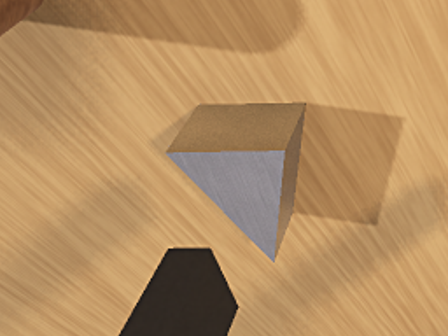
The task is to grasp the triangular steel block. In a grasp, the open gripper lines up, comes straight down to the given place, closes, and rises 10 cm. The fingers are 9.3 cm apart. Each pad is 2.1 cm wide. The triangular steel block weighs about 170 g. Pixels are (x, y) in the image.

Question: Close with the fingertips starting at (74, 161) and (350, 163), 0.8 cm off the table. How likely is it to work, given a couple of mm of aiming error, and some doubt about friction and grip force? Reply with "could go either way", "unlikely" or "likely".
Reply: likely
